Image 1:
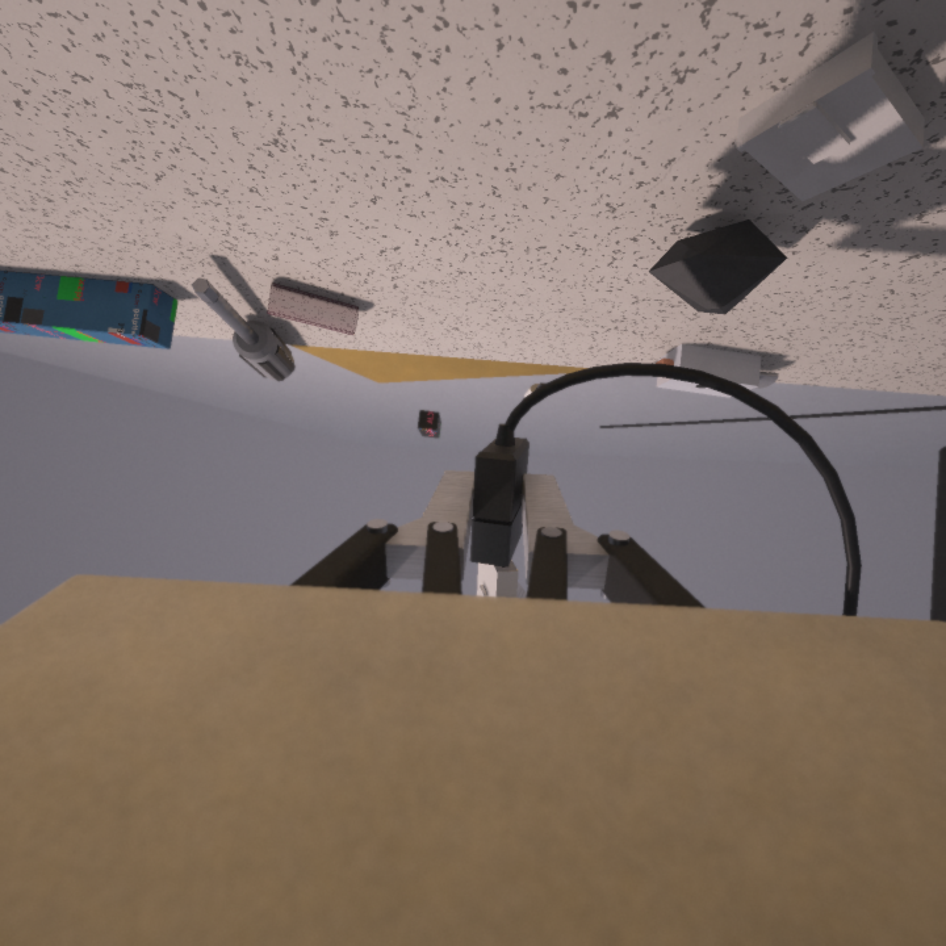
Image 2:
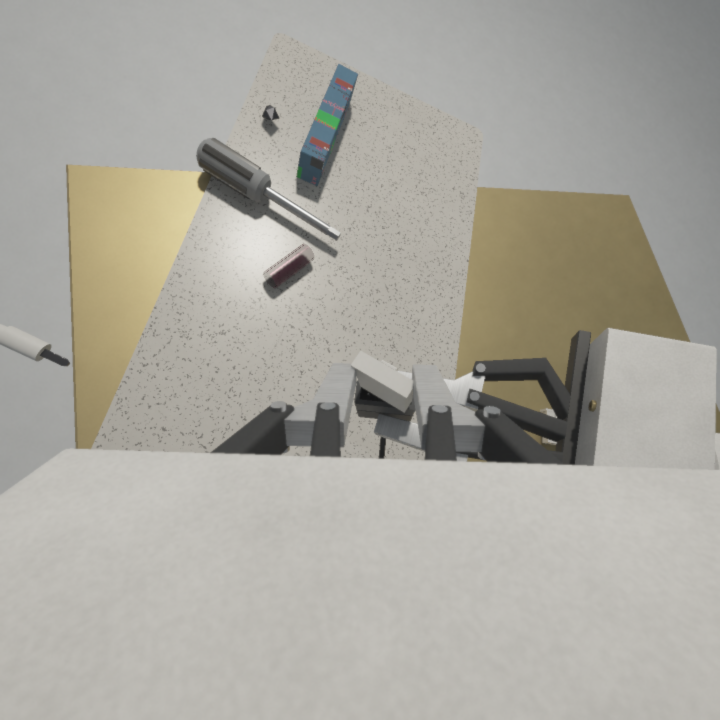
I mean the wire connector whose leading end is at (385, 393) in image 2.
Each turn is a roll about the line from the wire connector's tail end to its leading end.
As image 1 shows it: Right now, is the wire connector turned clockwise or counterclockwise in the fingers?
Counterclockwise

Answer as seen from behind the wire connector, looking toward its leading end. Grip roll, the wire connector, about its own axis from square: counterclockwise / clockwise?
Clockwise
